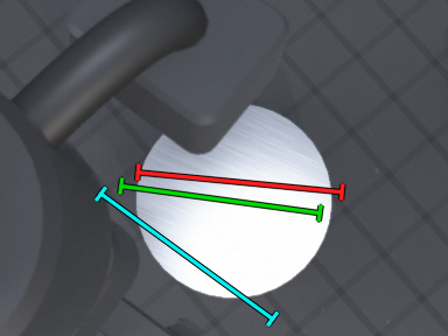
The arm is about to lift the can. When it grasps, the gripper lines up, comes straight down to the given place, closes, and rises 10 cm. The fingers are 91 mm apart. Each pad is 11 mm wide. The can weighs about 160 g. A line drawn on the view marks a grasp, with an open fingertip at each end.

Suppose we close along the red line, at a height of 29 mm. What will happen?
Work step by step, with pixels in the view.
Open fingertips: (138, 172) and (341, 192)
Way in: clear.
The fingers overlap it by 6 mm from their tips.
Width at the pads: 83 mm
Once gripped, the pads press on it about 5° from head-on.
Weight: about 160 g
Center of mass: (235, 203), 8 mm horizontally from the middle of where it's gripped
The pads can hold that.
Answer: It's held firmly, and lifts cleanly.
